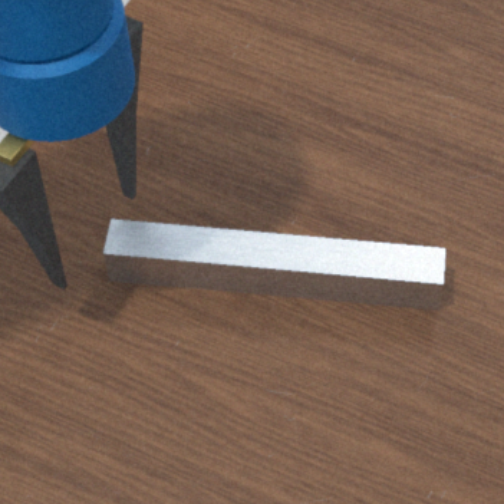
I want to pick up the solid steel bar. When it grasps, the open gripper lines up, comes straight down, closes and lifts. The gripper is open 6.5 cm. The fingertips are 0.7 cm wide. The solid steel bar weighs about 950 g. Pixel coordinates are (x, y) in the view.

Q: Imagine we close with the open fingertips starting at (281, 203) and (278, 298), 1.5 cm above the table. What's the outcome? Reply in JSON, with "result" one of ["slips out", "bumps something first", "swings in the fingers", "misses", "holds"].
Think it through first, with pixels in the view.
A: Way in: clear.
The fingers overlap it by 1.3 cm from their tips.
Width at the pads: 2.3 cm
Once gripped, the pads press on it head-on.
Weight: about 950 g
Center of mass: (275, 265), 0.2 cm horizontally from the middle of where it's gripped
The pads can hold that.
Answer: {"result": "holds"}
